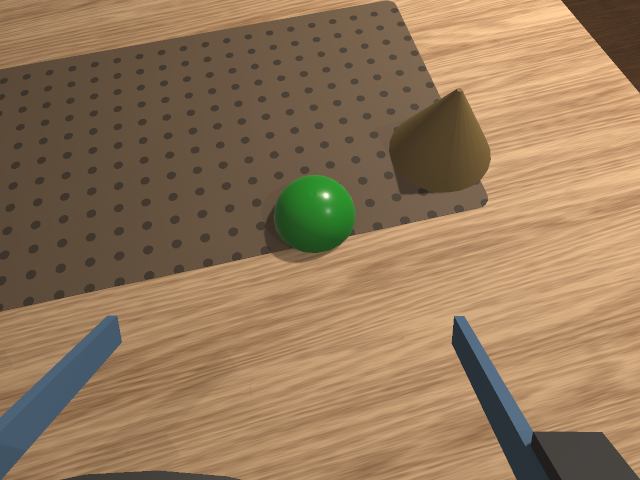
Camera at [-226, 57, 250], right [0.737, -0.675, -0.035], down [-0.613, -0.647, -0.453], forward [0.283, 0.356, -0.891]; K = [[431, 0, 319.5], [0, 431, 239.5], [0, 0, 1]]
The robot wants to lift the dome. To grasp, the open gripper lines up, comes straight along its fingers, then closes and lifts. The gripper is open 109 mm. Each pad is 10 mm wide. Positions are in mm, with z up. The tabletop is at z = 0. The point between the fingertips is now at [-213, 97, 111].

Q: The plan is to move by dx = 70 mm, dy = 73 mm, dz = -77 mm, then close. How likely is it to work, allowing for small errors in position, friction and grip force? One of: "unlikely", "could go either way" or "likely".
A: unlikely
